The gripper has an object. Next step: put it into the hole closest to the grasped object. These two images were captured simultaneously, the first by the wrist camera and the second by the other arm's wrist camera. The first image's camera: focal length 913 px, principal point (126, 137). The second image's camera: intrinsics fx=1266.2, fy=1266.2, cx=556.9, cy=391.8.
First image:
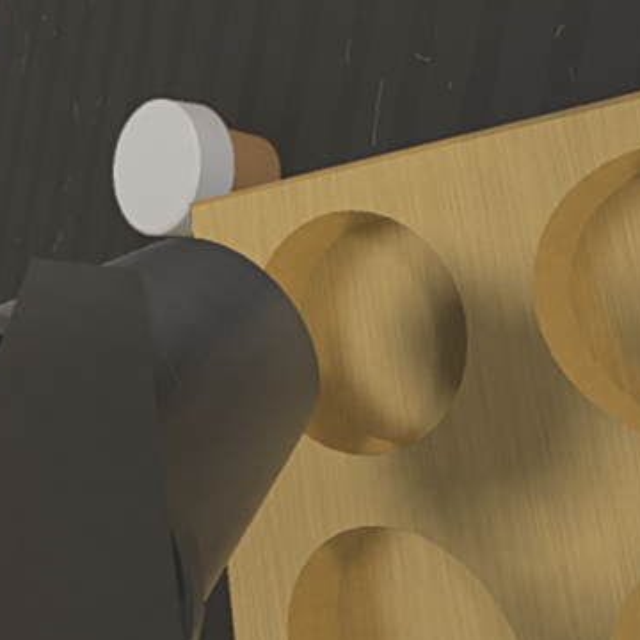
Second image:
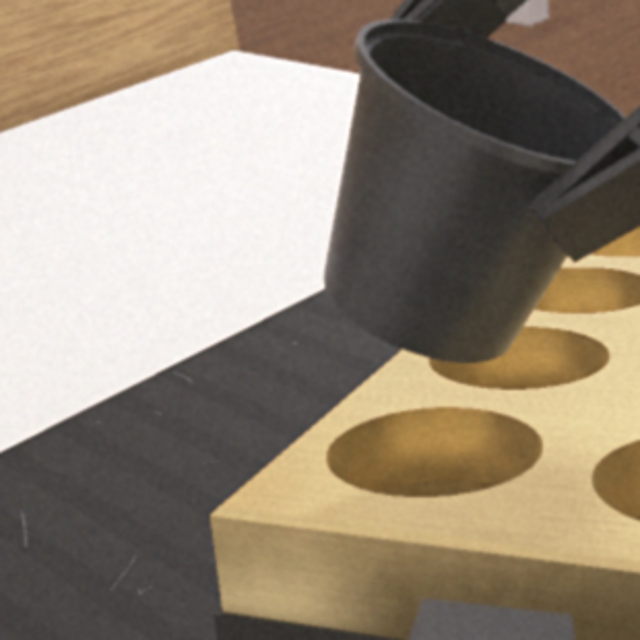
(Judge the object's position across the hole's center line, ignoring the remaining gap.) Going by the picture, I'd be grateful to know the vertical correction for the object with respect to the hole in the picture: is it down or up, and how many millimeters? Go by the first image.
Up, 2 mm

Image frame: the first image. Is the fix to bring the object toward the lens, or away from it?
Toward the lens, 6 mm.

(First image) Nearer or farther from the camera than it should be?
farther

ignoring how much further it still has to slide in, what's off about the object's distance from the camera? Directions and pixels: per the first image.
it's too far

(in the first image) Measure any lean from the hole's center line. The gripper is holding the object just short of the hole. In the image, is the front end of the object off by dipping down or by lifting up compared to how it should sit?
up

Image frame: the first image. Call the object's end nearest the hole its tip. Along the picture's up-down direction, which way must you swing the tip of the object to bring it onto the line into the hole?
Downward

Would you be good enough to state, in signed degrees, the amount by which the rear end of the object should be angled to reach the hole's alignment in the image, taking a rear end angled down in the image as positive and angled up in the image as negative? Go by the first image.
-24.7°
